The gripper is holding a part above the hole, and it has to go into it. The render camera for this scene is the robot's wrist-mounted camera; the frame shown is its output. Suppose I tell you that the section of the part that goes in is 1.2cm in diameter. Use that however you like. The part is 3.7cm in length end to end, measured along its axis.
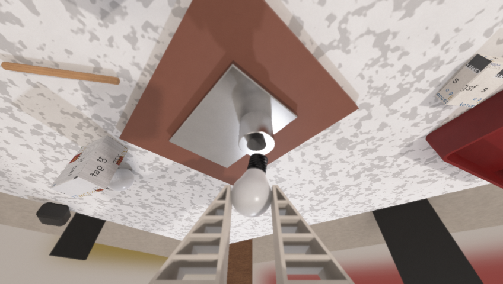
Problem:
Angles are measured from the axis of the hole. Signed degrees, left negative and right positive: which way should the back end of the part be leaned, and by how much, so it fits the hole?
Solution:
+11°

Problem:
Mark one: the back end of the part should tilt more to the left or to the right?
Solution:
right

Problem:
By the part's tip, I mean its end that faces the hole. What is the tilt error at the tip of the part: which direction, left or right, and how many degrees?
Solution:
Right, 11°

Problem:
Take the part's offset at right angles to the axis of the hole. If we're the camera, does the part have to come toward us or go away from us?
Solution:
toward us

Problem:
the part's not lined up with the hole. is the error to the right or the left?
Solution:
to the right

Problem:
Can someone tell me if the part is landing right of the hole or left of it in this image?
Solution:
It's landing right of it.

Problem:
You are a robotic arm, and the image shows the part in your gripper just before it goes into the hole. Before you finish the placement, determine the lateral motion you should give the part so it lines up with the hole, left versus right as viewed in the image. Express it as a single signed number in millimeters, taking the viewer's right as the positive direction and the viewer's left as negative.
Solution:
-1 mm
